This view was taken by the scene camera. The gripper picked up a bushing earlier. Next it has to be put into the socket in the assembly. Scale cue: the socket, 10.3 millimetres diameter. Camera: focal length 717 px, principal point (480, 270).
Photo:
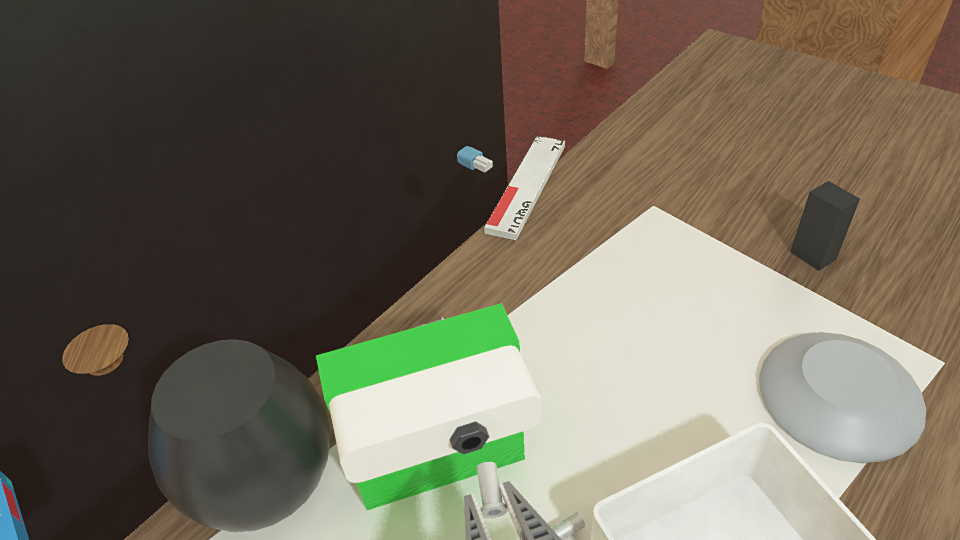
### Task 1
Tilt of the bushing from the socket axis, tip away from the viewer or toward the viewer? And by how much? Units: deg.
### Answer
Toward, 3 degrees
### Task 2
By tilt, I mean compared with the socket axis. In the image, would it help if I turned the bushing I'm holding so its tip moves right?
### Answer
No
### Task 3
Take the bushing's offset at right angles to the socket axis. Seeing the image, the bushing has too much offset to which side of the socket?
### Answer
The right
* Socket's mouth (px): (471, 443)
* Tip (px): (486, 466)
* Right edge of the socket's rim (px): (481, 439)
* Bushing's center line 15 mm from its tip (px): (491, 495)
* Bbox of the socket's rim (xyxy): [461, 436, 481, 449]
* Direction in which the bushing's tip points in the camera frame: [-0.15, -0.74, 0.65]
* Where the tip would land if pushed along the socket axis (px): (477, 441)
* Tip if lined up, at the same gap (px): (480, 468)
